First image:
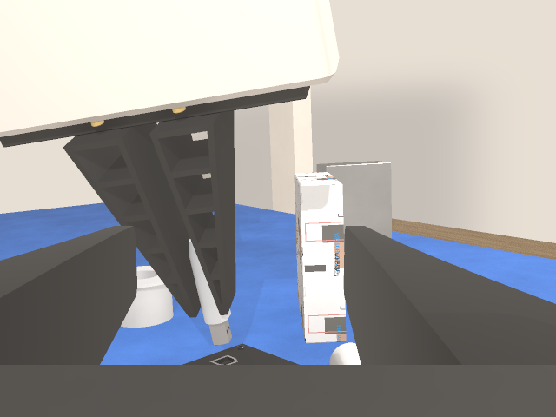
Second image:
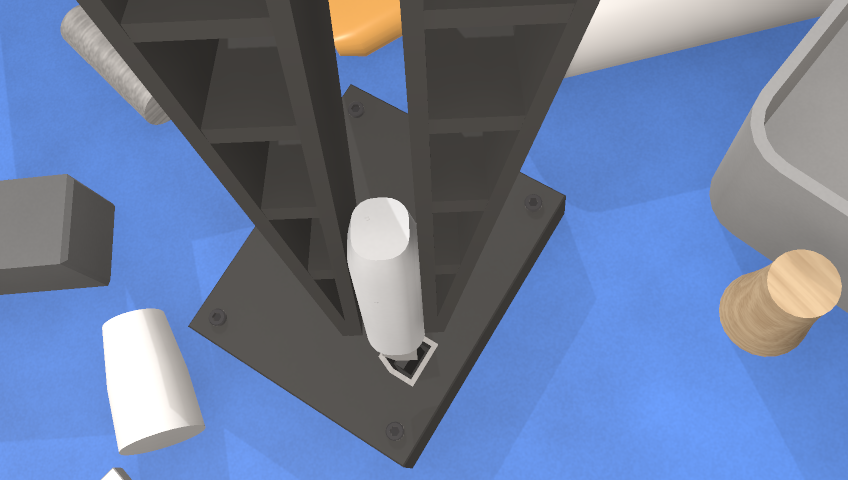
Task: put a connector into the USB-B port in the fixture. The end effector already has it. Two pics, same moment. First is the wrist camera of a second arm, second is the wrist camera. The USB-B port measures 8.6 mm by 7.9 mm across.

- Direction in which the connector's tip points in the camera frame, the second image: [0.03, 0.44, 0.90]
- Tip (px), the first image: (223, 340)
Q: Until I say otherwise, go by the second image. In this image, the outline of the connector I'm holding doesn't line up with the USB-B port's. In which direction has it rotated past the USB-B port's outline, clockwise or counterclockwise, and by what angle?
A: Counterclockwise, 35°.
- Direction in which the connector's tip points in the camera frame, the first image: [0.18, 0.94, 0.27]
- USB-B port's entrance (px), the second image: (406, 353)
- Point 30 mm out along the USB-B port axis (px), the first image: (222, 300)
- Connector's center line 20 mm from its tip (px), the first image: (214, 303)
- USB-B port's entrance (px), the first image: (225, 361)
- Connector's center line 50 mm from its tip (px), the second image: (381, 237)
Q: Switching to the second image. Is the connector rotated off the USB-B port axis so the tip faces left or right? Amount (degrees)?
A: Left, 6 degrees
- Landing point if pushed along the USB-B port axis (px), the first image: (224, 361)
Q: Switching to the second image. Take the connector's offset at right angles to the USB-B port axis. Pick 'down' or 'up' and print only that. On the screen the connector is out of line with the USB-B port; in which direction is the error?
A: up
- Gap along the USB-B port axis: 10 mm
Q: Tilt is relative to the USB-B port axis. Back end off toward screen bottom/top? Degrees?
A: Toward screen top, 10°
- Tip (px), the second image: (399, 342)
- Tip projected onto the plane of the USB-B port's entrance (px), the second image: (407, 350)
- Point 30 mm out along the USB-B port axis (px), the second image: (381, 330)
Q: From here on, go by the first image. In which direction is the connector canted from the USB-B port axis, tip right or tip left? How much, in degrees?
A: Right, 9 degrees
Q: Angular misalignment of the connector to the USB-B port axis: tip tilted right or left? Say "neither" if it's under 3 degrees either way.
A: Right
